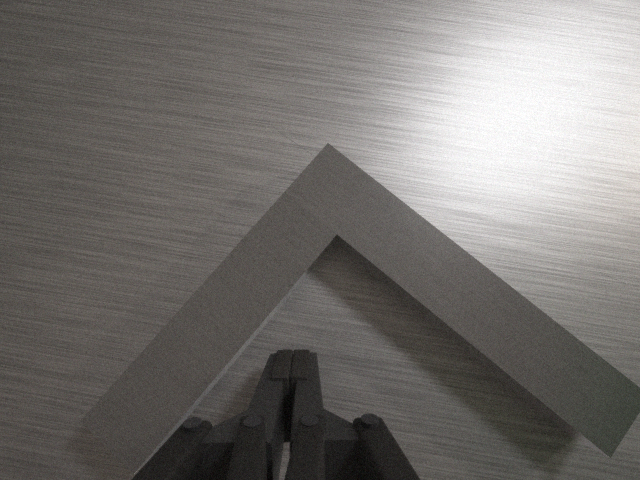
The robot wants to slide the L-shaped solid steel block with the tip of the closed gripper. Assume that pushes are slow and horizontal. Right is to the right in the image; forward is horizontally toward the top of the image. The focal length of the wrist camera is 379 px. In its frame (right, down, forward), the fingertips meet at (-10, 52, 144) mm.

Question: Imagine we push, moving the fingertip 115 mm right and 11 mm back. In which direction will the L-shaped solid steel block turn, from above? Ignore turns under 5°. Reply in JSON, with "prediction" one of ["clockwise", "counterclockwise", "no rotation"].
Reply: {"prediction": "counterclockwise"}
